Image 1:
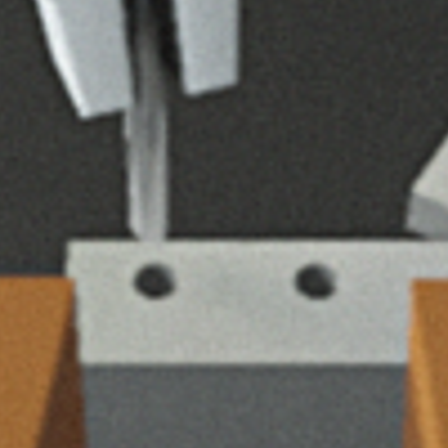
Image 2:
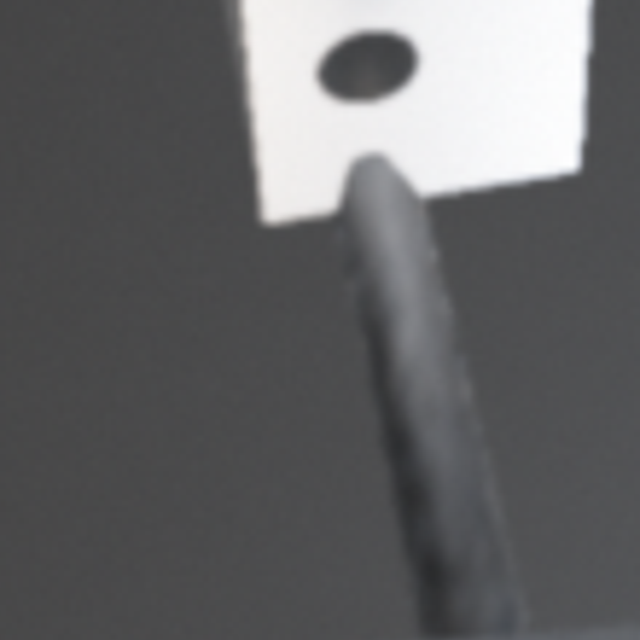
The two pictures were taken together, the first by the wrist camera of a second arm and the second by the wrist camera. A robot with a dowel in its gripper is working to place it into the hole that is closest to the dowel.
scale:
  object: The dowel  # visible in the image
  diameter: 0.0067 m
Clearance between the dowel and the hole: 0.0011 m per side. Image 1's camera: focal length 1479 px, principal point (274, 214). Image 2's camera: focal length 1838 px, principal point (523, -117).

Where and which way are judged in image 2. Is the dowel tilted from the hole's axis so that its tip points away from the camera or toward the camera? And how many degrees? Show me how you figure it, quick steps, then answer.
Tip at (369, 167)
30 mm back along its center line: (446, 506)
If it were straight, that would be at (452, 502)
The difference has a component of 2.1 px away from the camera
At about 8.09 px/mm, that's 2.1 / 8.09 = 0.3 mm
Its tail end leans asin(0.3 / 30) = 1° that way, so its tip points toward the camera
Answer: 1° toward
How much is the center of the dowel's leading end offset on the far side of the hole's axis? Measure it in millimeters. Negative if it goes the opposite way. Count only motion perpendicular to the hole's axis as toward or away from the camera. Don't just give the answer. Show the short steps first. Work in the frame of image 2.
Image 2: tip at (369, 167), hole at (368, 67)
Image 1: tip at (152, 240), hole at (156, 280)
Let g be the gap along the axis, d the offset away from image 2's camera, and s the offset to the right in image 2
s ≈ -1.9 mm
In image 2 it looks 7.5 mm out along the axis: 0.72 g + 0.69 d + 0.01 s = 7.5
In image 1 it looks -0.4 mm across the axis (right is positive): -1.0 d + 0.08 s = -0.4
Solving: g = 10.2 mm, d = 0.2 mm
Answer: 0.2
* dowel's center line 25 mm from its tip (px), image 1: (146, 148)
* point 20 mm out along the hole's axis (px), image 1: (153, 214)
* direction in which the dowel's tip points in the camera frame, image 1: [-0.03, 0.65, 0.76]
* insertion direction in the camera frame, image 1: [-0.04, 0.64, 0.77]
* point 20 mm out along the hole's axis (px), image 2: (417, 255)
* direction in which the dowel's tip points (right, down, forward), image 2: [-0.23, -0.63, 0.74]
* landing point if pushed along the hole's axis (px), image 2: (346, 75)
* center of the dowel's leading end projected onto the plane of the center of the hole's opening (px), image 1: (153, 273)
